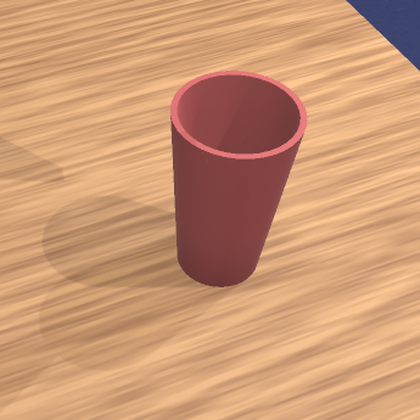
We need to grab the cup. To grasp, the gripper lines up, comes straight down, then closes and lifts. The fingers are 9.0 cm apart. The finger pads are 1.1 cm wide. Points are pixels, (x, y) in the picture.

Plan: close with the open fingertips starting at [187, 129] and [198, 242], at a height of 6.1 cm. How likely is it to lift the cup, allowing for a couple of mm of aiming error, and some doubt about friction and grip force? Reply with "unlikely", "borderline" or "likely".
likely
